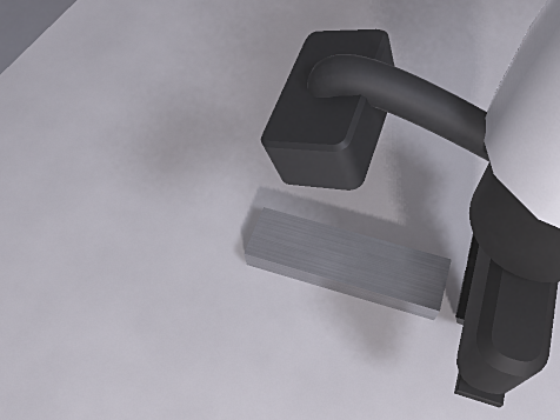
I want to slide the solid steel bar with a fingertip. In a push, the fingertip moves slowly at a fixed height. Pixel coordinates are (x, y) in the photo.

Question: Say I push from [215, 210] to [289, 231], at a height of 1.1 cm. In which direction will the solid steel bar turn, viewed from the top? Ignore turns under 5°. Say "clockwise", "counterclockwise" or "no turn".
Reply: no turn
